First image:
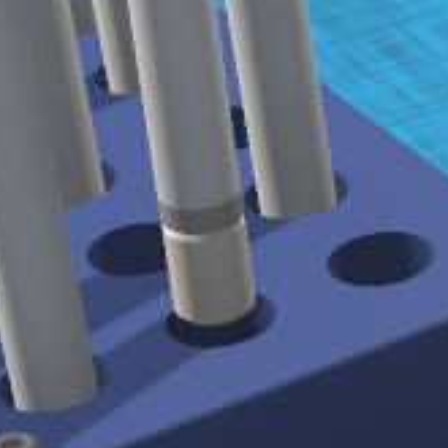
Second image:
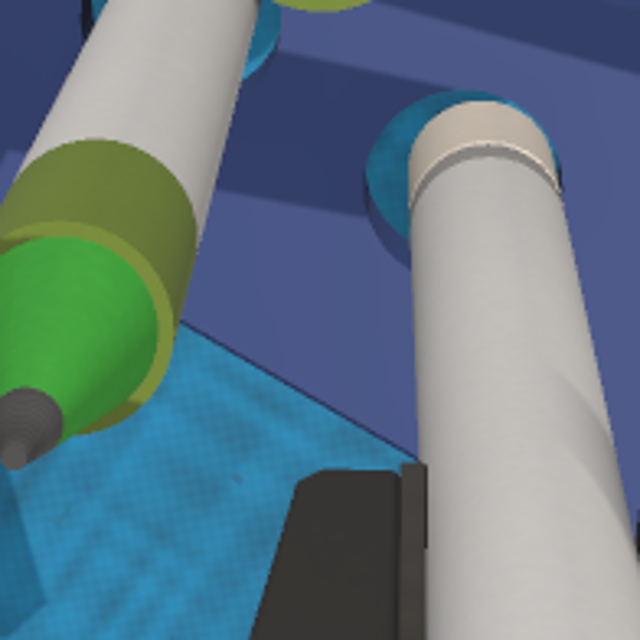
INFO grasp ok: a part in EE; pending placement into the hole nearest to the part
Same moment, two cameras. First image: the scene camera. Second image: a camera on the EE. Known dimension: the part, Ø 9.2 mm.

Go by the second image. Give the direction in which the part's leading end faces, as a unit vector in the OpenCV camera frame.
[0.03, -0.31, 0.95]

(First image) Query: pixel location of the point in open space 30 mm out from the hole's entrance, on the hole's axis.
(180, 86)

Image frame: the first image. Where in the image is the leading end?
(216, 310)

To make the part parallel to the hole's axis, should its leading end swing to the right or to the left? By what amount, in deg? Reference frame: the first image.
2 deg right

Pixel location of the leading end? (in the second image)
(480, 168)

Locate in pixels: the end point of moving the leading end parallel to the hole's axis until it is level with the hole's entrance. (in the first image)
(216, 312)

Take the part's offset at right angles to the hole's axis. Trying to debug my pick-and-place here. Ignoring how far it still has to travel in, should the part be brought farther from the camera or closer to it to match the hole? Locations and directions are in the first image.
Closer

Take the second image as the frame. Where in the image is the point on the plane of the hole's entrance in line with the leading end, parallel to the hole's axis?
(480, 167)

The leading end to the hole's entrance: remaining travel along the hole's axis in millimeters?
0.3 mm

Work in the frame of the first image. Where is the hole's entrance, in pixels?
(221, 318)

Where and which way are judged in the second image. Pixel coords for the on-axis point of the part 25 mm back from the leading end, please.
(493, 275)

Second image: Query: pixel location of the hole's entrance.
(462, 187)

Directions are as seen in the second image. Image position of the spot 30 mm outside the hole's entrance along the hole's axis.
(471, 307)

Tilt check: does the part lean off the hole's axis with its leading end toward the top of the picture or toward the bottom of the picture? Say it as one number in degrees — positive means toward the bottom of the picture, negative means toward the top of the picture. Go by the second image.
-2

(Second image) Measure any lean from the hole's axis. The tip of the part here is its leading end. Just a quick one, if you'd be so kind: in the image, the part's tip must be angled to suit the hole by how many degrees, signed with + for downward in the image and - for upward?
+2°
